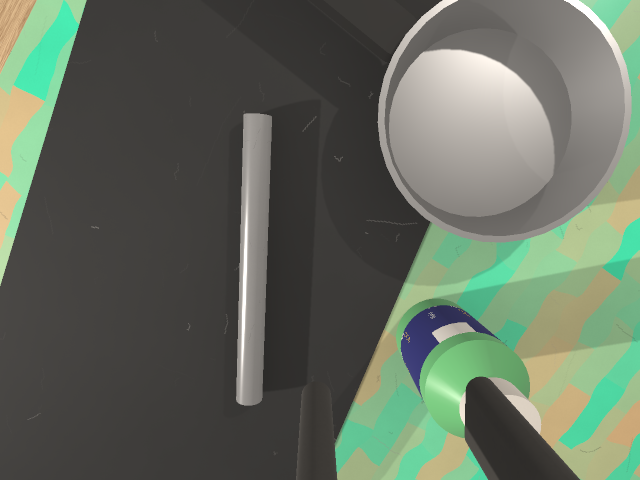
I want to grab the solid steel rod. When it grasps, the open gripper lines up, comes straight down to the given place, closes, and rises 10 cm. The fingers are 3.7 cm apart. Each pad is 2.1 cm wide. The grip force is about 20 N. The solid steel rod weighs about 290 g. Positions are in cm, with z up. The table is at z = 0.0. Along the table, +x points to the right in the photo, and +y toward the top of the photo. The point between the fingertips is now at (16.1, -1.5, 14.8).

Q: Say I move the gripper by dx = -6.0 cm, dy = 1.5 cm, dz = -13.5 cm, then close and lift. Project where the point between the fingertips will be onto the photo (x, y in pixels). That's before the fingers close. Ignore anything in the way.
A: (253, 266)

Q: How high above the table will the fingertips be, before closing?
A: 1.3 cm

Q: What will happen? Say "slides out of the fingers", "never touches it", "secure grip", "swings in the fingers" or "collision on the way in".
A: slides out of the fingers
